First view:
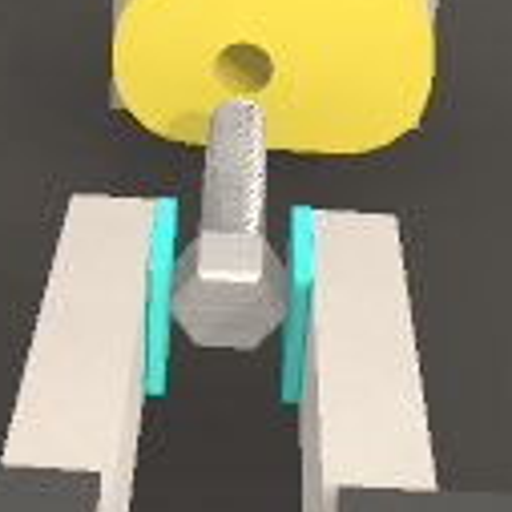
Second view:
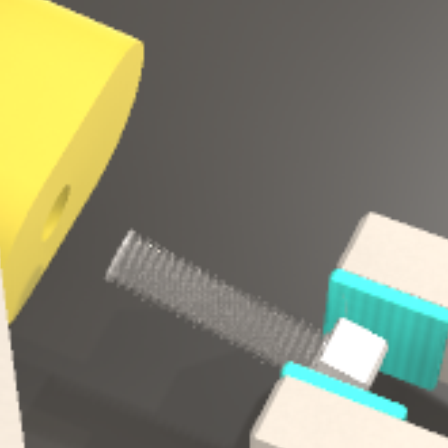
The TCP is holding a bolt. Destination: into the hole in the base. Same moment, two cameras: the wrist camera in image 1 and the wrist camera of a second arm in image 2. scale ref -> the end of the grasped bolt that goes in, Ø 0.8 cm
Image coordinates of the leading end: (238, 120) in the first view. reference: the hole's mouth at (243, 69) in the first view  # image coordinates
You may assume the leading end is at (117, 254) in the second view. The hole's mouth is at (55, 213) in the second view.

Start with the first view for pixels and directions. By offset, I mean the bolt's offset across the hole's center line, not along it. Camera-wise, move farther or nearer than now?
Nearer
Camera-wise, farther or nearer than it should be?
Farther
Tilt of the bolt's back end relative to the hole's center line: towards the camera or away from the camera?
away
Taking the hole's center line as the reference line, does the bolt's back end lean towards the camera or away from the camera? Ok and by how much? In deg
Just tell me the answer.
away, 6°
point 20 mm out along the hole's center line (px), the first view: (238, 145)
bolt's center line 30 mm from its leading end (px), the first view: (229, 273)
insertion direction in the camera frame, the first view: [-0.02, -0.62, 0.79]
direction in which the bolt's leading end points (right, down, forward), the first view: [-0.01, -0.70, 0.72]
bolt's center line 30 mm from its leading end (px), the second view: (319, 360)
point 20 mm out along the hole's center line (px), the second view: (191, 275)
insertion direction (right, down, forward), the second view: [-0.88, -0.42, 0.23]
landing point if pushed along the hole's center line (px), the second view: (53, 224)
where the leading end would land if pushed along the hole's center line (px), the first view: (240, 84)
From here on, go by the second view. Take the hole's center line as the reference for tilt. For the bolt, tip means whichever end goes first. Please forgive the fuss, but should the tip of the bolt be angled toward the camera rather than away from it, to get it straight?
No
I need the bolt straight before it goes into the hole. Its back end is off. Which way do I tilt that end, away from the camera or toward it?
Toward the camera.
